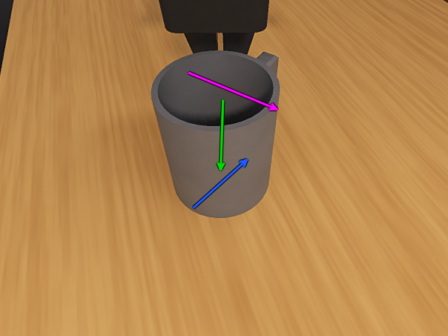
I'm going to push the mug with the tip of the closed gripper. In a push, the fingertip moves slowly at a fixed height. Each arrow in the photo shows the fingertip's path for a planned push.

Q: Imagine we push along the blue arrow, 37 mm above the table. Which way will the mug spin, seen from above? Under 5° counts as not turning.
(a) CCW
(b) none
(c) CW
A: a
